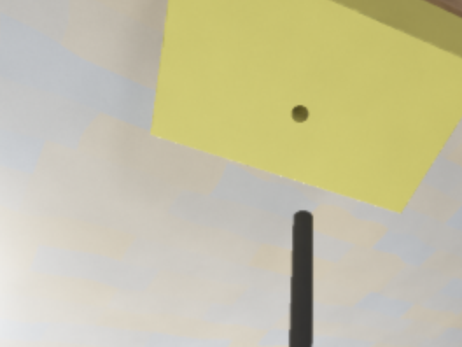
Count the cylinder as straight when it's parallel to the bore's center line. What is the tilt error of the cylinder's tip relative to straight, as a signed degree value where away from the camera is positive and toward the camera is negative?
-7°
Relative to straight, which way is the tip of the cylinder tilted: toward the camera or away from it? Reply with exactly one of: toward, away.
toward
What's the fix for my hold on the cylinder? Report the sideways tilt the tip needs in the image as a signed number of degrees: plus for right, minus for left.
-2°
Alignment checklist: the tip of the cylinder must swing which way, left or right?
left
